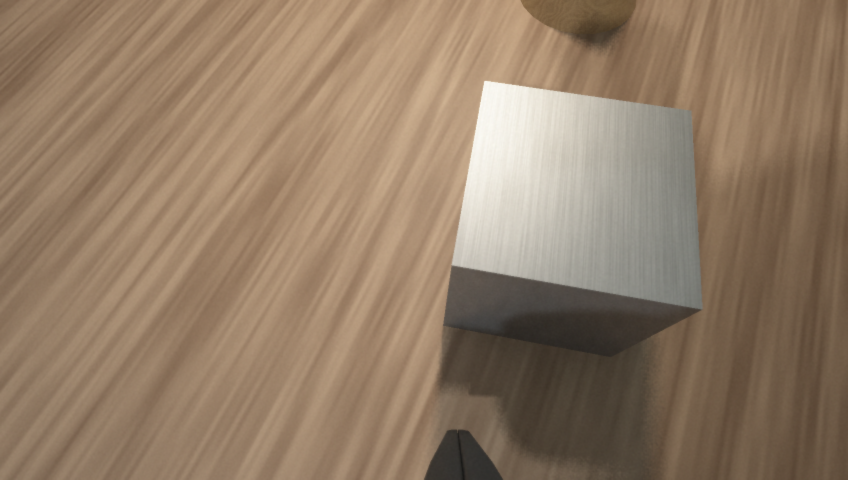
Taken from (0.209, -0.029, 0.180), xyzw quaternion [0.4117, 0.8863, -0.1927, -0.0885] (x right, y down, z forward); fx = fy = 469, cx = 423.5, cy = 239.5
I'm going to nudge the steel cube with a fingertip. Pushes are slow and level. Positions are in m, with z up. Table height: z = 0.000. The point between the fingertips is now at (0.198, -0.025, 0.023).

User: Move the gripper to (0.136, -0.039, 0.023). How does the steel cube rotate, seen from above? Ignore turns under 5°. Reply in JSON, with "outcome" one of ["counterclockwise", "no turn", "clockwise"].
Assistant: {"outcome": "no turn"}

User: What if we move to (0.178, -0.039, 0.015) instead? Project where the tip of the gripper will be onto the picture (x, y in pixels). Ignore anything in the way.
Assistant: (461, 360)

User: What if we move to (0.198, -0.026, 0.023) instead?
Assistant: (454, 432)
